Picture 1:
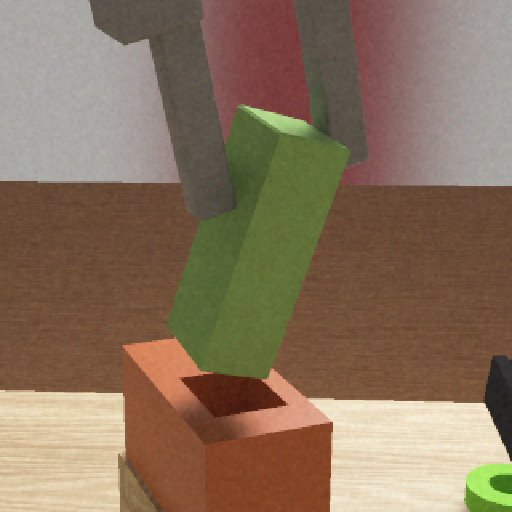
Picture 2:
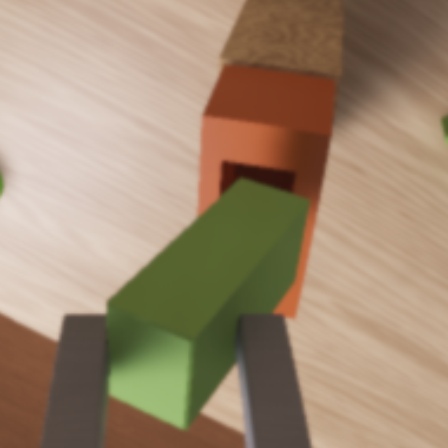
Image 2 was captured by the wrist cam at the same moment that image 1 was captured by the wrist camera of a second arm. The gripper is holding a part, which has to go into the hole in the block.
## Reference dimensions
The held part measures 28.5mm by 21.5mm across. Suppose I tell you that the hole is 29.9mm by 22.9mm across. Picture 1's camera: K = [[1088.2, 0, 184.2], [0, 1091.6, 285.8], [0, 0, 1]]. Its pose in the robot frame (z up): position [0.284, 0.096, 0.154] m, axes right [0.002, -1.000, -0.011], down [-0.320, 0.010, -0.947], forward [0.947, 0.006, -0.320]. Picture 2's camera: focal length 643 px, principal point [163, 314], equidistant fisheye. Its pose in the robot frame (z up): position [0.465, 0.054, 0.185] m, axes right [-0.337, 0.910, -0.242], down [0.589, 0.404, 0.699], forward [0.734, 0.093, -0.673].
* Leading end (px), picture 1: [214, 353]
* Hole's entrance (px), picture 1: [232, 391]
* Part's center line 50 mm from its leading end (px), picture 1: [270, 191]
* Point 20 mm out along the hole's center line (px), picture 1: [232, 328]
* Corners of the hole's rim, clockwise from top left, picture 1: [179, 378], [248, 367], [289, 405], [214, 417]
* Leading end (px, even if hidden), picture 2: [270, 229]
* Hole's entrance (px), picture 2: [254, 205]
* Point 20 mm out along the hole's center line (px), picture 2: [245, 244]
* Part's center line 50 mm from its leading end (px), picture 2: [188, 323]
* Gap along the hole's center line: 14 mm
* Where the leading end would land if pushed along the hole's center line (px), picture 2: [275, 202]
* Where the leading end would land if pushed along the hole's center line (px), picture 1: [215, 397]

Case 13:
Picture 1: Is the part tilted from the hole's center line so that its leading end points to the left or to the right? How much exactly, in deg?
Left, 18°

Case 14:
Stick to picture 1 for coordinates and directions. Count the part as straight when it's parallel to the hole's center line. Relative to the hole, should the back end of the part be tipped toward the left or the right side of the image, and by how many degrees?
Toward the left side, 18 degrees

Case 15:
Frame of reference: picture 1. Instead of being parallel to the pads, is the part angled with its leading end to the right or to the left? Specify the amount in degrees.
Left, 31°

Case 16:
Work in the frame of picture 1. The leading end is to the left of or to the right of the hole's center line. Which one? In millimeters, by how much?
Left, 5 mm

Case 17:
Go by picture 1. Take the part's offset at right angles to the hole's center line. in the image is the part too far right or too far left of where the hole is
too far left

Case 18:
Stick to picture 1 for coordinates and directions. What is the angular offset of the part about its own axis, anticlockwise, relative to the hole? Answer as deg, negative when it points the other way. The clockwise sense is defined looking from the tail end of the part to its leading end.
1

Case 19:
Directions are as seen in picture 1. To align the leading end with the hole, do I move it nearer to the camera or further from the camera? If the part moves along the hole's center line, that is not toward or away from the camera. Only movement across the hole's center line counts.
Further

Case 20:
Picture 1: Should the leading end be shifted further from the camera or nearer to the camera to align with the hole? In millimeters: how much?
Further, 4 mm
